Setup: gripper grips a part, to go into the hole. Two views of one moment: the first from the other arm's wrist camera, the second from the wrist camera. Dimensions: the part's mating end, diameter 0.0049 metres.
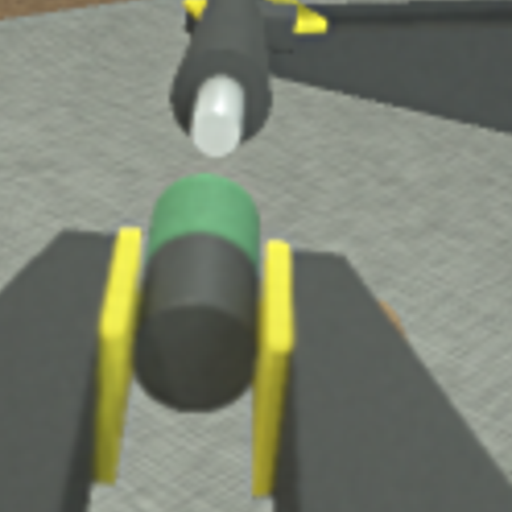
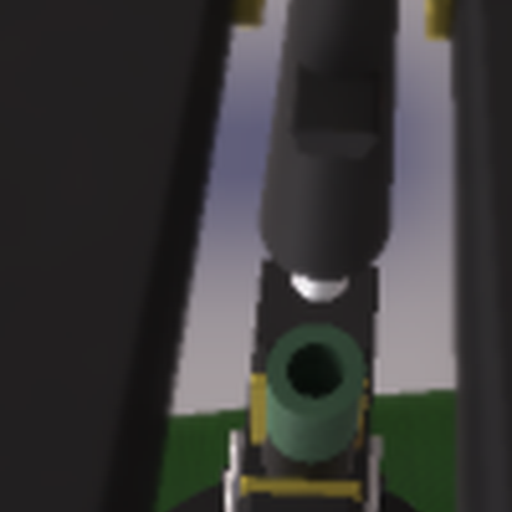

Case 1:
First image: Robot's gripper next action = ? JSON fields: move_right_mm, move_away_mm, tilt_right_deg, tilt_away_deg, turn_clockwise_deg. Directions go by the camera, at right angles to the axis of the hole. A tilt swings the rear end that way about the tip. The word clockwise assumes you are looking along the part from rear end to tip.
{"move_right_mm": -0.3, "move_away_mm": 0.2, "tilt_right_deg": -1, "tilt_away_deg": 0, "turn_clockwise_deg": 0}
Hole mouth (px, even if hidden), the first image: [205, 224]
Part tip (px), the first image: [215, 134]
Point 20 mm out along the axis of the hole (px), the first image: [212, 142]
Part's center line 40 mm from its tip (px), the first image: [232, 22]
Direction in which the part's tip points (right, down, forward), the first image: [-0.01, 0.48, -0.87]
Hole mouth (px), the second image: [315, 370]
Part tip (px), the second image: [320, 274]
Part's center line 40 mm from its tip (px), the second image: [341, 36]
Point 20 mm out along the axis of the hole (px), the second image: [322, 280]
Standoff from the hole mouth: 22 mm
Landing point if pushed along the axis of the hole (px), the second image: [313, 372]
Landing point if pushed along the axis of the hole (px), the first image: [208, 223]
